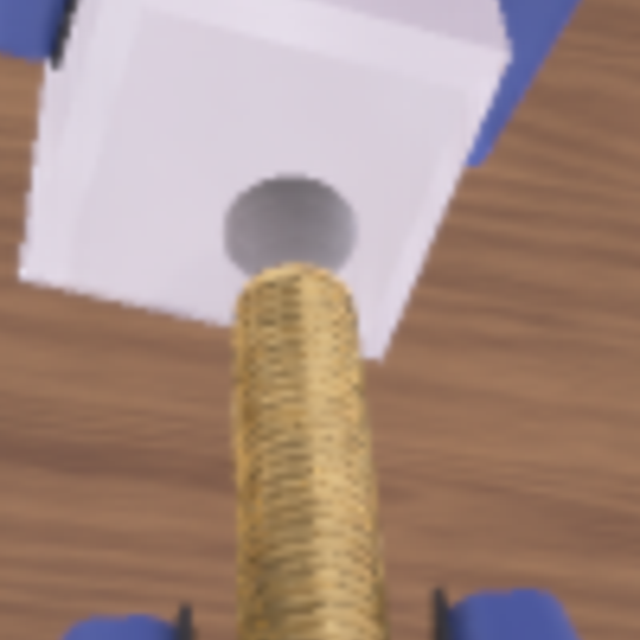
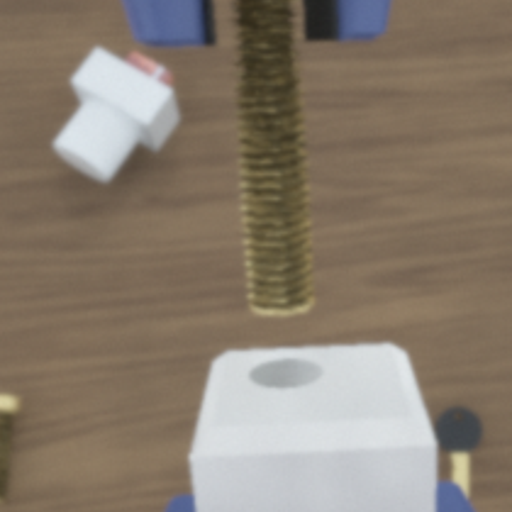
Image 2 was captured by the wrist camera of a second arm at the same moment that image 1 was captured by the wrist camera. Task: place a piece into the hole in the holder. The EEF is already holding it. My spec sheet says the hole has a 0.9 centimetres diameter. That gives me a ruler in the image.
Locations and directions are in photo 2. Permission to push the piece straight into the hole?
Yes. It's lined up and straight, so push it straight in.
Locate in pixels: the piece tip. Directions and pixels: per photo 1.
(294, 311)
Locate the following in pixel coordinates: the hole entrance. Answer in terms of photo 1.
(290, 233)
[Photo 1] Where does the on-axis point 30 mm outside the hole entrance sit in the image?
(308, 543)
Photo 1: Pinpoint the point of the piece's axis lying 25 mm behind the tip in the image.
(311, 591)
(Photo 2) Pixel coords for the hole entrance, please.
(285, 372)
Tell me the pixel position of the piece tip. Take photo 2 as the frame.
(281, 305)
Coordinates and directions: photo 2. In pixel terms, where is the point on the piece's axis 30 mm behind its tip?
(265, 28)
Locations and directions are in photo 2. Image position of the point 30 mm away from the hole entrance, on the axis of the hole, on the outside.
(270, 116)
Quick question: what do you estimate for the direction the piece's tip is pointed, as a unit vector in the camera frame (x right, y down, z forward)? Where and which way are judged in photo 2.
[0.03, 0.92, 0.39]
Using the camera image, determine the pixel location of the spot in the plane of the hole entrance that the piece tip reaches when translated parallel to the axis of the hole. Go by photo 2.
(285, 372)
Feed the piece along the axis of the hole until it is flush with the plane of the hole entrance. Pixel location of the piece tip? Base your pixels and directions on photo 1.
(290, 233)
